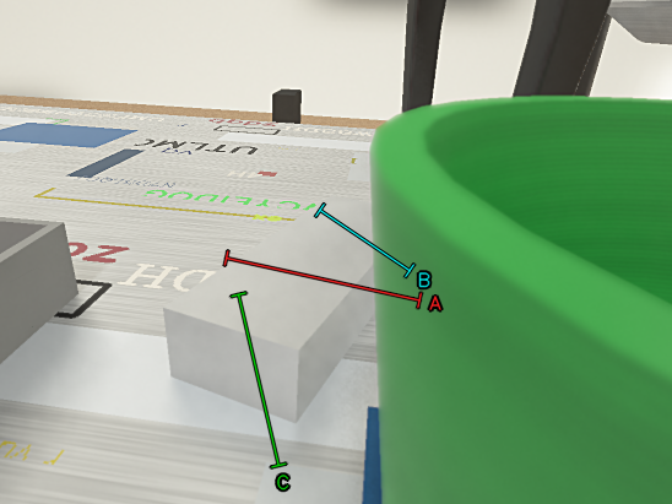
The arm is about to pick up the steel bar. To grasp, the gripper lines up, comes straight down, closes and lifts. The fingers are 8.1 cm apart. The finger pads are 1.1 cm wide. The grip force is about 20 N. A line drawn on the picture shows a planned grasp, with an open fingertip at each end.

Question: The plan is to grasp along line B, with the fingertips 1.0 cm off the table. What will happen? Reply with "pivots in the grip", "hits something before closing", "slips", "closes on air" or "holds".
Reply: slips
